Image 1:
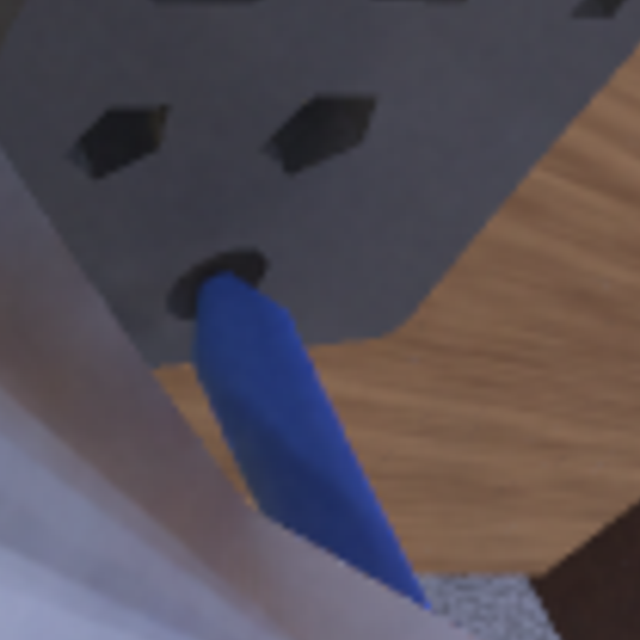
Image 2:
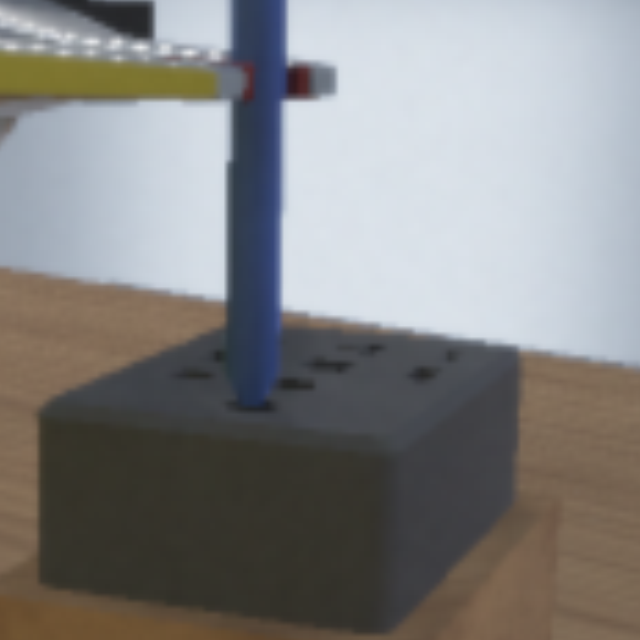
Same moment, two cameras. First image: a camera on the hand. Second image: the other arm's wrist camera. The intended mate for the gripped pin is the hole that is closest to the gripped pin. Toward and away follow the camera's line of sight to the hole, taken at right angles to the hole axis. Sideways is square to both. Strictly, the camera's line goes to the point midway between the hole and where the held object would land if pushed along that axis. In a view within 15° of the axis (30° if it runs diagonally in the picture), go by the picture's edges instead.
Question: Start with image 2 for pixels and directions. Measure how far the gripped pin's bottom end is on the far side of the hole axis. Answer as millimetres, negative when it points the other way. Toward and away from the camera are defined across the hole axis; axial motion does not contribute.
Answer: 0
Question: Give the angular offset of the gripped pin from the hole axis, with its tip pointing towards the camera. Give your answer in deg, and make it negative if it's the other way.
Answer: 0
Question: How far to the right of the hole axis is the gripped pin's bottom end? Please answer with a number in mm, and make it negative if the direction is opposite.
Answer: 0
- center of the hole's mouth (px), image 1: (216, 284)
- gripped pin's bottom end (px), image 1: (216, 286)
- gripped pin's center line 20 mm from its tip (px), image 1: (333, 539)
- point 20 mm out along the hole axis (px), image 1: (333, 536)
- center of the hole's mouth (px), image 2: (251, 405)
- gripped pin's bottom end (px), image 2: (250, 404)
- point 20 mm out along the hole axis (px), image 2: (254, 254)
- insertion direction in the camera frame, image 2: [-0.02, 0.97, 0.24]
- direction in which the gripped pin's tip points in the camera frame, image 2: [-0.01, 0.97, 0.24]
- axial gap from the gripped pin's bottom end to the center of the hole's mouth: 0 mm
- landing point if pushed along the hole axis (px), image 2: (250, 405)
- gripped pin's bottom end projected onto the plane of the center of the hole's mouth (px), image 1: (215, 284)
